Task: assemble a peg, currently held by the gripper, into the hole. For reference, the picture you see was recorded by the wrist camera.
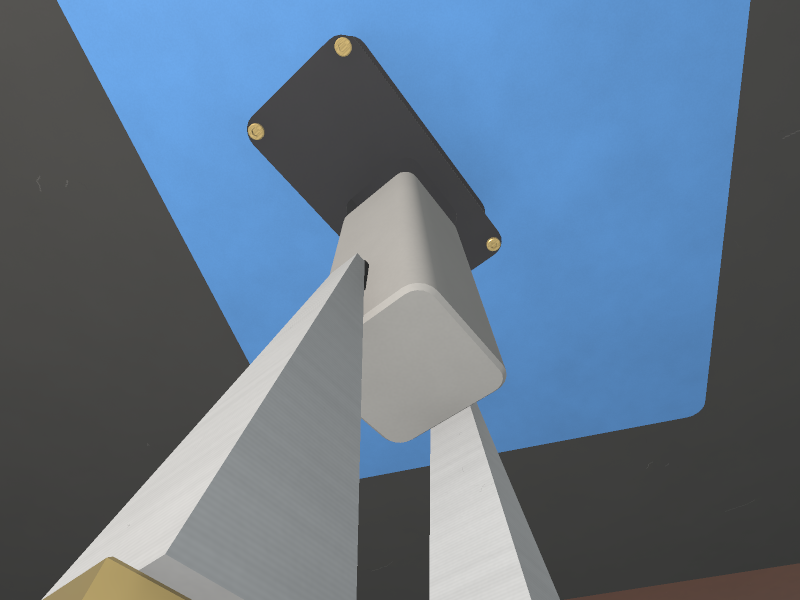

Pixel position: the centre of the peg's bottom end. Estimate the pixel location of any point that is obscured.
(400, 228)

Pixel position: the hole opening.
(401, 214)

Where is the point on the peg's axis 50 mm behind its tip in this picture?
(403, 279)

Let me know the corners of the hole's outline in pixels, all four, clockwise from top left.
(339, 208), (408, 150), (462, 220), (395, 269)

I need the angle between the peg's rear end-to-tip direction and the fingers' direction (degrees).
2°

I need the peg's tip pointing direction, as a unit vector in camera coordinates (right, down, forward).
[-0.02, -0.50, 0.87]

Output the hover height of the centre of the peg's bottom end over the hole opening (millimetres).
16.4 mm

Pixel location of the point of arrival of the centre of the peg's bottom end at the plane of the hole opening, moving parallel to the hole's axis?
(399, 215)

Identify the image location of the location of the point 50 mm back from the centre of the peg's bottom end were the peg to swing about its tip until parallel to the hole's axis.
(403, 279)

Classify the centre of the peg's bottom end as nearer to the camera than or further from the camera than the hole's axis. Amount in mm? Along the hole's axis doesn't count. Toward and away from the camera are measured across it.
further, 0.6 mm

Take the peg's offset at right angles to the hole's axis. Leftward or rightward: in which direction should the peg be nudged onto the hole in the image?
Rightward

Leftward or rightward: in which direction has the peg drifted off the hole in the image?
Leftward

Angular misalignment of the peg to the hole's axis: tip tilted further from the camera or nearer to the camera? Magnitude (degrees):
0°

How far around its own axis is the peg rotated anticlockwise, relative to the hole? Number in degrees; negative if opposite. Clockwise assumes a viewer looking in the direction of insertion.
0
